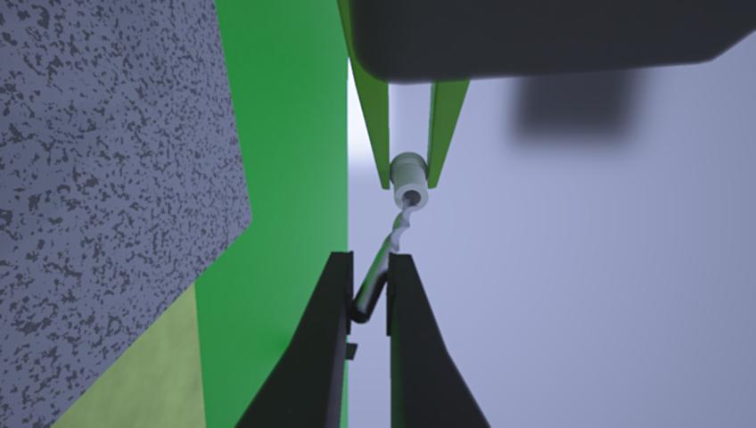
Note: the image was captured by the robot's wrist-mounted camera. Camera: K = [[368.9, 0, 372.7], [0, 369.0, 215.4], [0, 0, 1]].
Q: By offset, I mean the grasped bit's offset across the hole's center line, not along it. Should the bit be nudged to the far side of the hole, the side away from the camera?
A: No
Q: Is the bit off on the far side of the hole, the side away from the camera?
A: Yes
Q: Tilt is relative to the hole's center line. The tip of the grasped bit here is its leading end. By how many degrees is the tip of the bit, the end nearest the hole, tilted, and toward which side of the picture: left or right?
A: 15° to the right
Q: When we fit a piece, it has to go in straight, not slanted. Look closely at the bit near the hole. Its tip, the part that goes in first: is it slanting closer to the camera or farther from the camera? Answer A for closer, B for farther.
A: B
